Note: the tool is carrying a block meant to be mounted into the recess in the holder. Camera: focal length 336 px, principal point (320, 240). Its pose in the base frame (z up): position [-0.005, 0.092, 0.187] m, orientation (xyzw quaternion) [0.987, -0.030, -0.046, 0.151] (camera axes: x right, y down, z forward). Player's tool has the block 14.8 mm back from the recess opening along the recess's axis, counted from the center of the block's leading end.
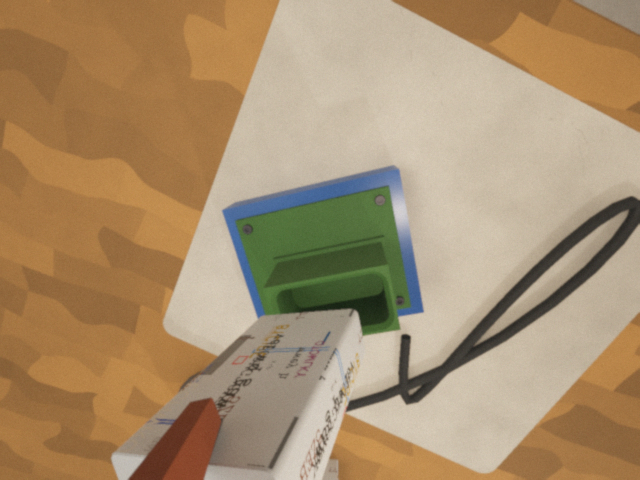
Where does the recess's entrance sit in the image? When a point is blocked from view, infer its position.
(332, 309)
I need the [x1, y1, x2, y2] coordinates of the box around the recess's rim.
[272, 273, 391, 341]
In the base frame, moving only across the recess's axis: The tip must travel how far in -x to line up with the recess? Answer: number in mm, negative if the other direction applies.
-8.0
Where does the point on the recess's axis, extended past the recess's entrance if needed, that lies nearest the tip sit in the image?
(330, 328)
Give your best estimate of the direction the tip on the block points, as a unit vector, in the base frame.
[0.23, -0.08, -0.97]
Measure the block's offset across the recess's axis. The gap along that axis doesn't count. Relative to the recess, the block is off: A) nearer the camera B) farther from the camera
B
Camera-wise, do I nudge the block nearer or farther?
nearer
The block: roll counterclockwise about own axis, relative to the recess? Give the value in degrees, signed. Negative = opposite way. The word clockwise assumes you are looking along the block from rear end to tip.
0
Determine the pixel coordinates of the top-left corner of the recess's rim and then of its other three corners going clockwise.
(272, 293), (381, 273), (391, 324), (287, 341)
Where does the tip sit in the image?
(310, 334)
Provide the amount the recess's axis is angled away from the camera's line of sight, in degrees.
29
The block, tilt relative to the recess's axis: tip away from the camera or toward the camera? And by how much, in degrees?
2° away
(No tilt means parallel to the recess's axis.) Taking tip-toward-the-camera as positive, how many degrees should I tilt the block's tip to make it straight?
2 degrees
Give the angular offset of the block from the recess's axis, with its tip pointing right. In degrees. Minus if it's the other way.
14
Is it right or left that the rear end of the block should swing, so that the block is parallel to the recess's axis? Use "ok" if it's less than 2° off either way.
right
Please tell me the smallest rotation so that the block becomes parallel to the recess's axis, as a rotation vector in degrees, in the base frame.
[4, 13, 0]
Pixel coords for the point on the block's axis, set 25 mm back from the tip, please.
(284, 372)
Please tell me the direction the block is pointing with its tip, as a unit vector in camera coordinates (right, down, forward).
[0.31, -0.23, 0.92]
